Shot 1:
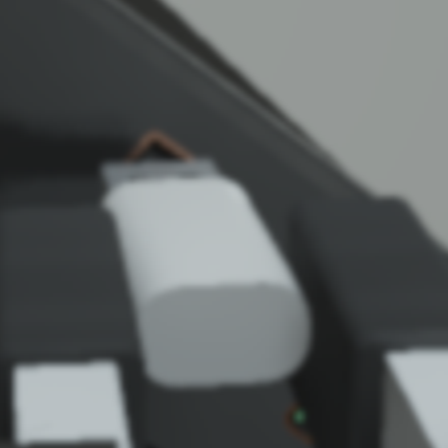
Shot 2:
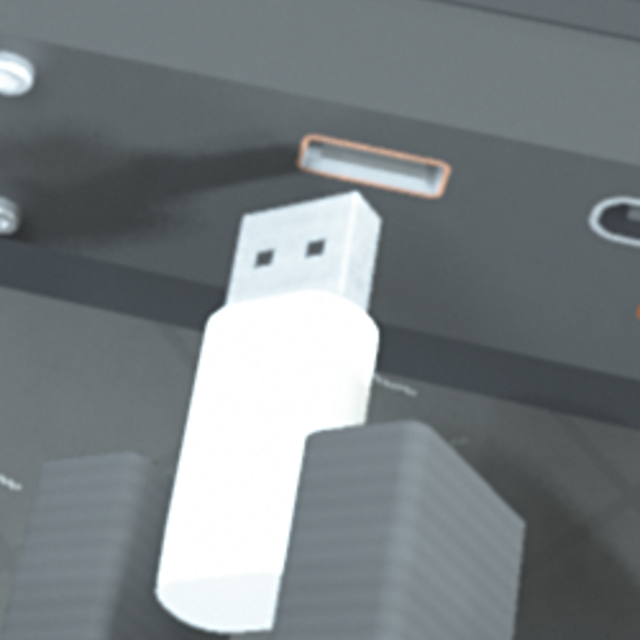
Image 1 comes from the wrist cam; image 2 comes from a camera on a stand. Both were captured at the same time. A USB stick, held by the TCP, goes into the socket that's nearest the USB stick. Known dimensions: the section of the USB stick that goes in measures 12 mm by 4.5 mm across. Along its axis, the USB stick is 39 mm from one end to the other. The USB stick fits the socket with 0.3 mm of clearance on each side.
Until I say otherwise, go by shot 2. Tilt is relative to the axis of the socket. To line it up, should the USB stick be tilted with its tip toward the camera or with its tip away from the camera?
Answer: Tilt it 3° with its tip toward the camera.
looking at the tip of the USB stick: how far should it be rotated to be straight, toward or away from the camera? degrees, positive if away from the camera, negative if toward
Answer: -3°
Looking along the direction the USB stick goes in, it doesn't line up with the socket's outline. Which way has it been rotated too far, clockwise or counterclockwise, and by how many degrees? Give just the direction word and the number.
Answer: counterclockwise 39
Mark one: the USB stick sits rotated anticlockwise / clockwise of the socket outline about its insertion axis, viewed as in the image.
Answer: anticlockwise
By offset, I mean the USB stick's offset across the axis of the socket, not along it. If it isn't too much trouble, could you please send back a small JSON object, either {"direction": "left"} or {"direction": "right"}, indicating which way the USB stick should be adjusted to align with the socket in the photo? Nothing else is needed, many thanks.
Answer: {"direction": "right"}
